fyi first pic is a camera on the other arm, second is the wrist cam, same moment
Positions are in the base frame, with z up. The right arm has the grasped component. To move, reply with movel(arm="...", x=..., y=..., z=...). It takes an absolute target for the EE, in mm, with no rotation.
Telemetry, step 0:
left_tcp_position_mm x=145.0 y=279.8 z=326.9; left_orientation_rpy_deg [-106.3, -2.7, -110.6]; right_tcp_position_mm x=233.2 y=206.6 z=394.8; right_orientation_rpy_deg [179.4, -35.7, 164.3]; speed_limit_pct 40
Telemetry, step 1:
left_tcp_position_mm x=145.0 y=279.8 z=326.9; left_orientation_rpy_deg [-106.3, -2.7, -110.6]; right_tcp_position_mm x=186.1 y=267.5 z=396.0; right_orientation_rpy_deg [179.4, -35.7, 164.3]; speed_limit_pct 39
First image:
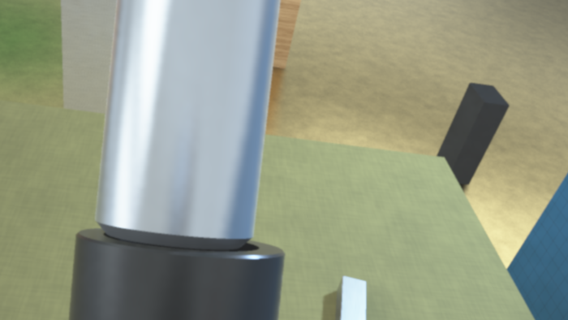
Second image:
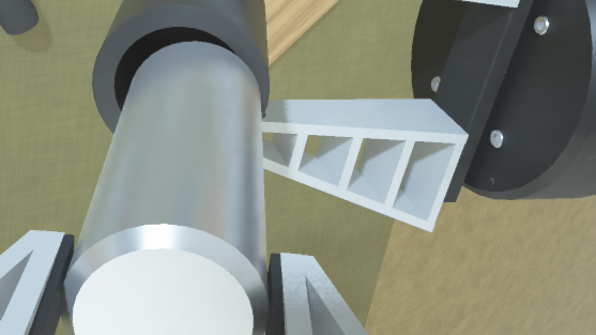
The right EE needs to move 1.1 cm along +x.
movel(arm="right", x=197.1, y=267.5, z=396.0)
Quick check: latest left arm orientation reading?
[-106.3, -2.7, -110.6]
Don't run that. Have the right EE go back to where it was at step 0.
movel(arm="right", x=233.2, y=206.6, z=394.8)
